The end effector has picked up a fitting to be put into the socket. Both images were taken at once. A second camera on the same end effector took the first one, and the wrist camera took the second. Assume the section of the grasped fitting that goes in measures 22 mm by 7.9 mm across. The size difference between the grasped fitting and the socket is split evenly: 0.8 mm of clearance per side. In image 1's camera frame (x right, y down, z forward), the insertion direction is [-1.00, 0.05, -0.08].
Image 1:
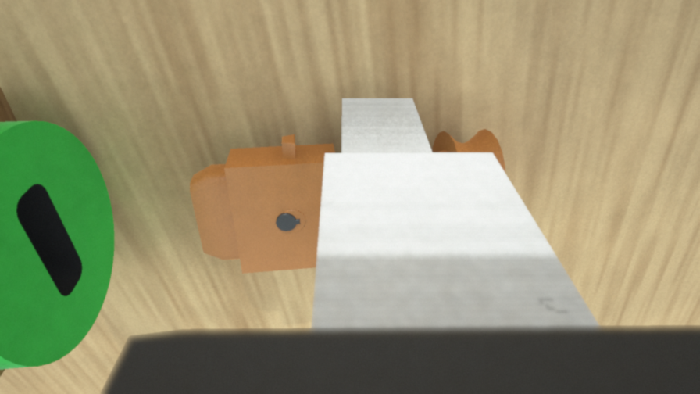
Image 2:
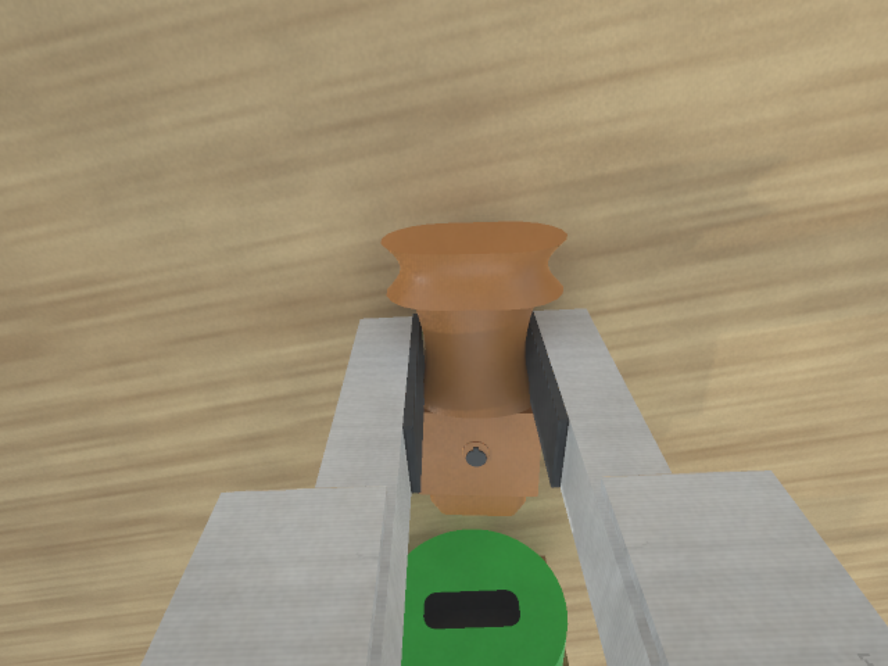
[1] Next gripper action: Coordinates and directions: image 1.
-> Turn the fitting 5 degrees counterclockwise, as seen from its tail end. Shift the fitting 4 mm down in the image and 10 mm closer to the camera. Then slide it straight in.
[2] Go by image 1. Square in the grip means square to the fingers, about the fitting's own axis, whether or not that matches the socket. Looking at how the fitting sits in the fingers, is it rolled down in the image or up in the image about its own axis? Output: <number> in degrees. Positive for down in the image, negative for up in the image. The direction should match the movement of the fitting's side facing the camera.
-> -5
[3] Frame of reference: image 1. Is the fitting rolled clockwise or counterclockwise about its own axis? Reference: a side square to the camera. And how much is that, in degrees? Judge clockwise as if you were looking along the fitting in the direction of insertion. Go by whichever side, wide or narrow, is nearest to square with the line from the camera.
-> counterclockwise, 31 degrees
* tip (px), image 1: (199, 215)
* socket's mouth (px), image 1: (53, 242)
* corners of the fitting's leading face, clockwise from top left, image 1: (195, 171), (209, 240), (204, 257), (188, 185)
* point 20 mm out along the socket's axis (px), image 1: (160, 236)
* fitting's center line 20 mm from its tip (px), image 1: (291, 209)
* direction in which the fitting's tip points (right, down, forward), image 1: [-0.99, 0.06, -0.10]
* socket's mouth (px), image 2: (471, 608)
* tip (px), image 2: (478, 504)
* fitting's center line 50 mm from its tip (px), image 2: (474, 311)
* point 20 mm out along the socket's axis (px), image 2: (469, 555)
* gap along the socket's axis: 25 mm
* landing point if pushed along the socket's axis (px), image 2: (479, 572)
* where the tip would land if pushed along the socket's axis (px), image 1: (81, 221)
